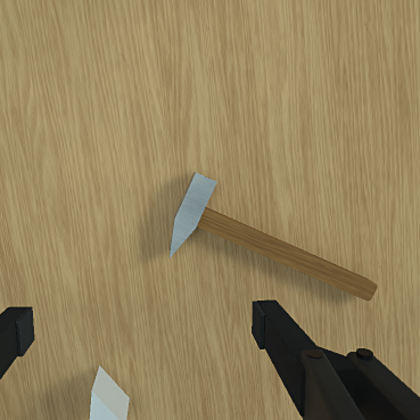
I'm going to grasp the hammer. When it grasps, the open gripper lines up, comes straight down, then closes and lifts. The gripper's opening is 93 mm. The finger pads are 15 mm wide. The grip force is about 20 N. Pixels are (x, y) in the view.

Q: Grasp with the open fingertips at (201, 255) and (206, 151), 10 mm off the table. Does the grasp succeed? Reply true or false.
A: true
